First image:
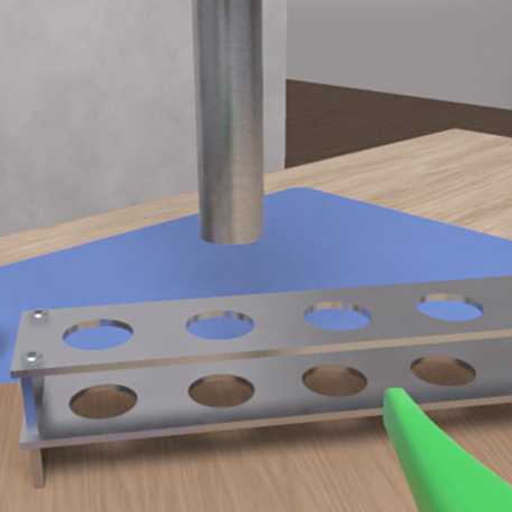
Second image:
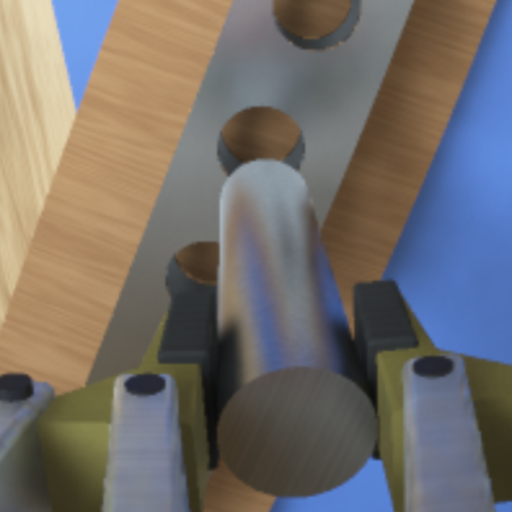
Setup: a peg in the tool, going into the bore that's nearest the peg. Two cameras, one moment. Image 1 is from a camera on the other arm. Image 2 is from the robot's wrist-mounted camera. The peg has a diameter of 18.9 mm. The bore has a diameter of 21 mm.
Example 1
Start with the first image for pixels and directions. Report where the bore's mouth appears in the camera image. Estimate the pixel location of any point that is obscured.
[220, 324]
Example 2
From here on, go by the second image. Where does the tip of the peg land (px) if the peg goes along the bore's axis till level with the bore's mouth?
[264, 169]
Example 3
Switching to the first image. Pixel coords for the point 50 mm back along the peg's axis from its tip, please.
[228, 58]
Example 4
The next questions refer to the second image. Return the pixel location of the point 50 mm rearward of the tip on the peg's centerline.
[278, 295]
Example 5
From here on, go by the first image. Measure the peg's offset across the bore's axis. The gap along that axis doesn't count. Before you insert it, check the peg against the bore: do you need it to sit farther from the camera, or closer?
Closer
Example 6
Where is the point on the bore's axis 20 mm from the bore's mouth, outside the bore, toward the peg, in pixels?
[219, 262]
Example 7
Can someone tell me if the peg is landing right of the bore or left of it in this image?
It's landing right of it.
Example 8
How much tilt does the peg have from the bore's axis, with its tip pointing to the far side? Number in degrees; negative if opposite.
-2
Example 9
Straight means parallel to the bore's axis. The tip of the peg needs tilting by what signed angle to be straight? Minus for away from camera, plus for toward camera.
-2°
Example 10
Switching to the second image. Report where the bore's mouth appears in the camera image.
[260, 148]
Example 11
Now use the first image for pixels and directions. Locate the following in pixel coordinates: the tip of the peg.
[232, 235]
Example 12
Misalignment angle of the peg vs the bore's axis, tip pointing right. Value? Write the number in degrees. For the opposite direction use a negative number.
+1
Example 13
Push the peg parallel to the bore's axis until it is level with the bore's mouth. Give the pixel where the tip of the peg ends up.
[233, 319]
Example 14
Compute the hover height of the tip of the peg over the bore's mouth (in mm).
27 mm
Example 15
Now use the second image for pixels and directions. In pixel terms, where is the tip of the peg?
[265, 202]
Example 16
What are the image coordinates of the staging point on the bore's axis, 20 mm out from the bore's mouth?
[260, 170]
